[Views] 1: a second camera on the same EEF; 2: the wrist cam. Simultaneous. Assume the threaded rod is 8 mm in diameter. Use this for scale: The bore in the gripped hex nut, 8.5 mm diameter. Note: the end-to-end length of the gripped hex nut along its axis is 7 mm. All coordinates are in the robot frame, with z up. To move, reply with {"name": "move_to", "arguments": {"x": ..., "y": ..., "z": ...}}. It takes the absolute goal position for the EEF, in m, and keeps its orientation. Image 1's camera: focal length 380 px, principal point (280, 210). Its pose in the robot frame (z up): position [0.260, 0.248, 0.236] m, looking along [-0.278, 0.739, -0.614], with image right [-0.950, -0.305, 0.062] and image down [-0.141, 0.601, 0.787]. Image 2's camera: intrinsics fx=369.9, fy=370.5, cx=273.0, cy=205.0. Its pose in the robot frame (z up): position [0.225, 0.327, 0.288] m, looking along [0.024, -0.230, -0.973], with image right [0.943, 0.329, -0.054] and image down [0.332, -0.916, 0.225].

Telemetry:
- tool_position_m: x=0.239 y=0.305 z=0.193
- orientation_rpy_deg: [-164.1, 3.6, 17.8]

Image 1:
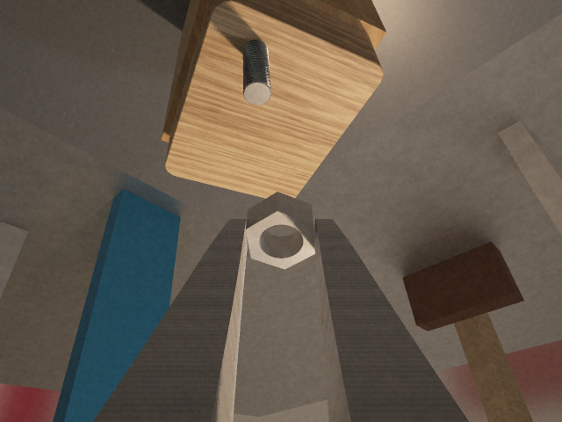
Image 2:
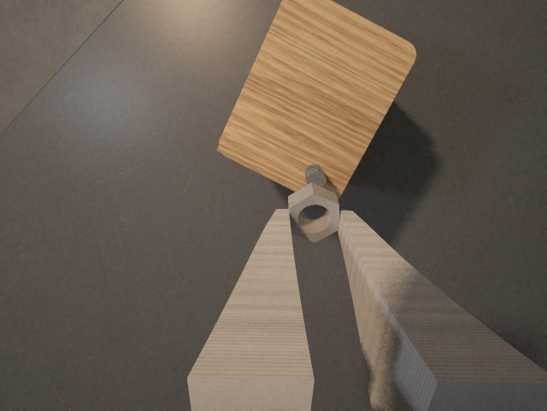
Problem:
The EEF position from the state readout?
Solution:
x=0.239 y=0.305 z=0.193
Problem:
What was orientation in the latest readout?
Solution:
[-164.1, 3.6, 17.8]
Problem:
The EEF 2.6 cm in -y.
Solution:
{"name": "move_to", "arguments": {"x": 0.239, "y": 0.279, "z": 0.193}}
